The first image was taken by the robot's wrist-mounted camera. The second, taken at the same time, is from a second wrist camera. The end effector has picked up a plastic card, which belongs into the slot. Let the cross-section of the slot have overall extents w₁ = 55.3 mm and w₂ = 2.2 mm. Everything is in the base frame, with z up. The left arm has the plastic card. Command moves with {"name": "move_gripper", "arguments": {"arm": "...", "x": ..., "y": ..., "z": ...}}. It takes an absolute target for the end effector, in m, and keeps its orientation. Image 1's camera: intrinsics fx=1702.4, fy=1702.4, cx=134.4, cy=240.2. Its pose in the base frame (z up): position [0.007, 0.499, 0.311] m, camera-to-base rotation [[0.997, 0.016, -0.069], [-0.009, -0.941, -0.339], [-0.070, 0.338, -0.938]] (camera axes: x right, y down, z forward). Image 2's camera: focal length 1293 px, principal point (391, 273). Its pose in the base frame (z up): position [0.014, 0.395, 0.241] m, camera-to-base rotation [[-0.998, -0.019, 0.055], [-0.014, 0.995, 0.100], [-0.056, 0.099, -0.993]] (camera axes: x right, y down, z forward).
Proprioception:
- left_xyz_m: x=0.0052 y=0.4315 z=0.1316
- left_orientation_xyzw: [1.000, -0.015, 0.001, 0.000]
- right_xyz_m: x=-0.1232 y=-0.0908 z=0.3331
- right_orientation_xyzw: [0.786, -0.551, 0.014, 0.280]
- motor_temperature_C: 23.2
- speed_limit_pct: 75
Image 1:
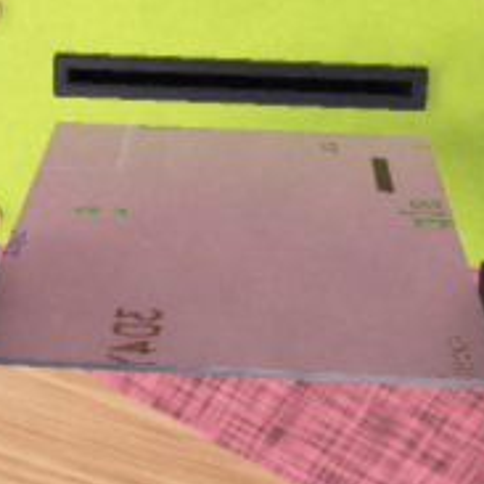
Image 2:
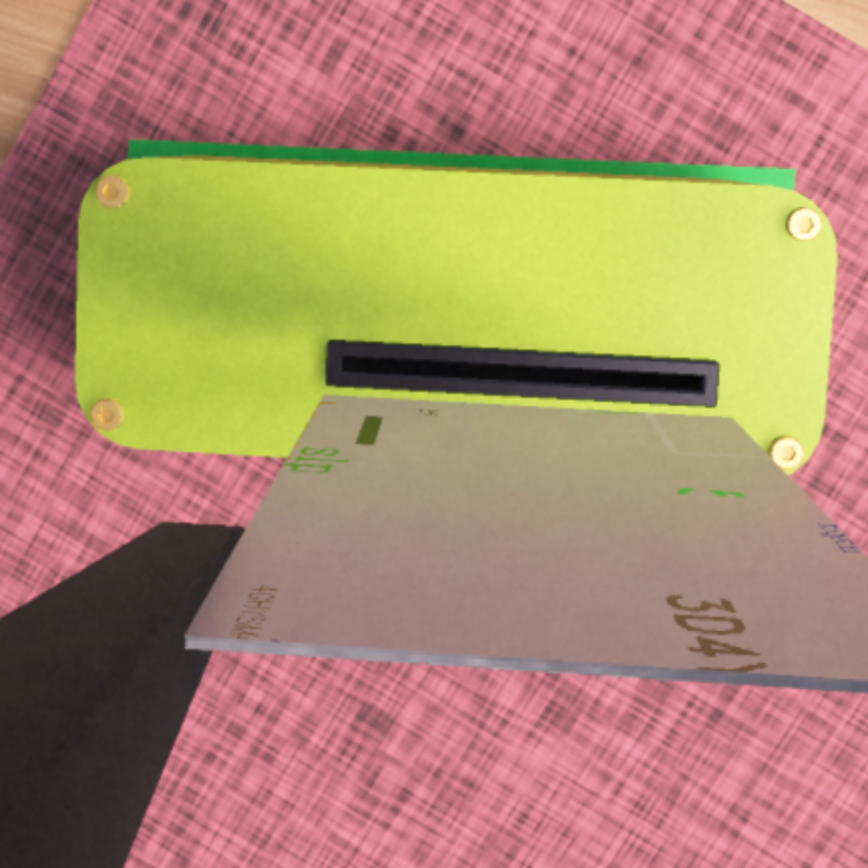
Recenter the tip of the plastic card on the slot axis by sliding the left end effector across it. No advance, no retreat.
{"name": "move_gripper", "arguments": {"arm": "left", "x": 0.0047, "y": 0.4317, "z": 0.1316}}
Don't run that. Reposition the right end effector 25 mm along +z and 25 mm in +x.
{"name": "move_gripper", "arguments": {"arm": "right", "x": -0.0982, "y": -0.0908, "z": 0.3581}}
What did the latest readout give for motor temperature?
23.2 C
